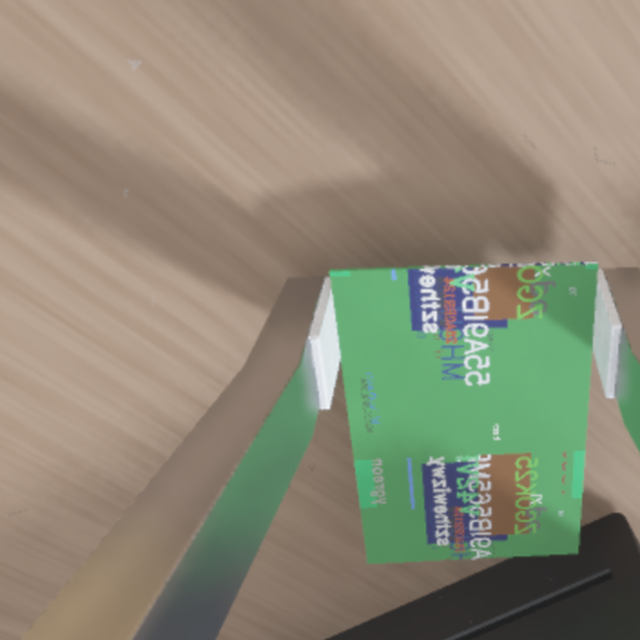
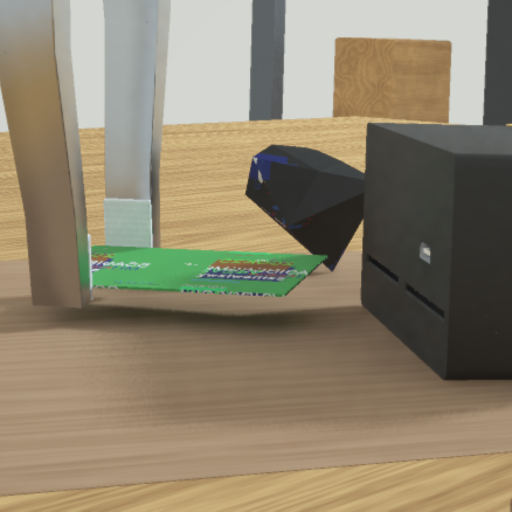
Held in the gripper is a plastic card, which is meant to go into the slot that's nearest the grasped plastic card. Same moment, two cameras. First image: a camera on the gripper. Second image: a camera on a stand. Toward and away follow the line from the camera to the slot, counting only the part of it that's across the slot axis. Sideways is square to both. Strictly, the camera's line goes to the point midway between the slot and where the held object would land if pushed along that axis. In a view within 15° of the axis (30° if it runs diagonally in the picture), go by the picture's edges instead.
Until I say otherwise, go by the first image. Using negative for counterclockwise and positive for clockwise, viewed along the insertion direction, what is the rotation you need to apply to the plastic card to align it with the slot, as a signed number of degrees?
-6°
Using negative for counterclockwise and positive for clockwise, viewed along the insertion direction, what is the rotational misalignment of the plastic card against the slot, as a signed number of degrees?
+6°
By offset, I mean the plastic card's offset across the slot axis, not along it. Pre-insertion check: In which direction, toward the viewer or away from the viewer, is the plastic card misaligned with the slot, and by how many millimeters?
Away from the viewer, 2 mm
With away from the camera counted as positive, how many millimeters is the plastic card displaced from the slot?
2 mm
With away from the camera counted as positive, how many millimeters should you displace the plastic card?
-2 mm
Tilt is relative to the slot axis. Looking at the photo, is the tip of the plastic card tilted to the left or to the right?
To the left.
